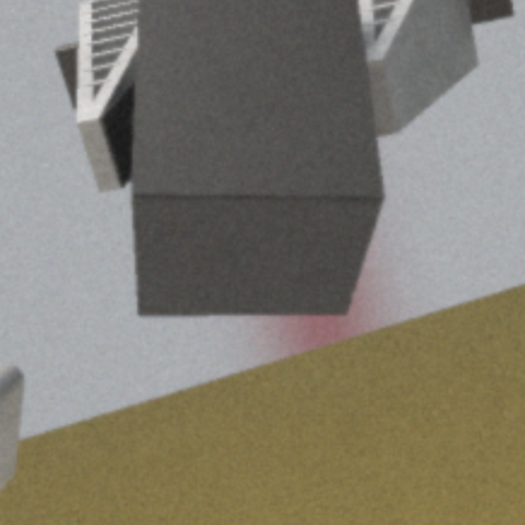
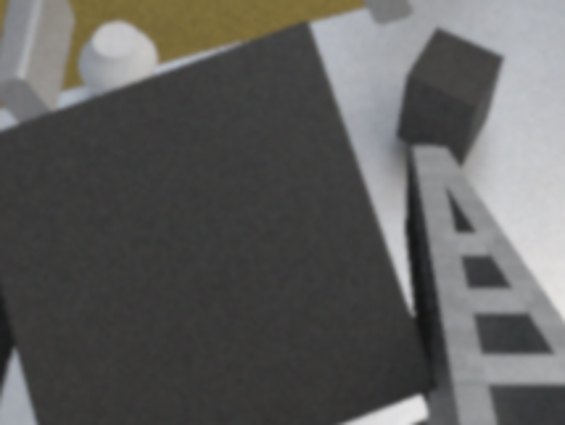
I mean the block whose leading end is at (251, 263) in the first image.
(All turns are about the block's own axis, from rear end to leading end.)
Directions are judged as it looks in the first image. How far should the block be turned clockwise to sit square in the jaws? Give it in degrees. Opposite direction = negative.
-20
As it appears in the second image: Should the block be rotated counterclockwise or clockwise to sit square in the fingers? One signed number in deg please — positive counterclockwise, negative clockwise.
-20
